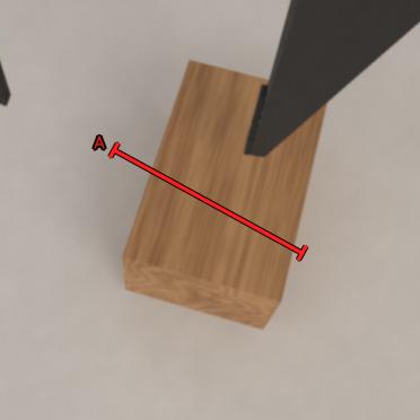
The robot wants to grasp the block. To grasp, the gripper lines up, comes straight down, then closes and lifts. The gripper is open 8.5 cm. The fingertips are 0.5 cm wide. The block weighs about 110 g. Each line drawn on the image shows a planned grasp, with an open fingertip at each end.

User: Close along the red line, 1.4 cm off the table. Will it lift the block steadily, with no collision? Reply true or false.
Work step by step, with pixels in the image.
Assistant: Open fingertips: [114, 150] and [302, 253]
Way in: clear.
The fingers overlap it by 2.3 cm from their tips.
Width at the pads: 5.7 cm
Once gripped, the pads press on it about 15° from head-on.
Weight: about 110 g
Center of mass: [225, 193], 0.5 cm horizontally from the middle of where it's gripped
The pads can hold that.
Answer: true
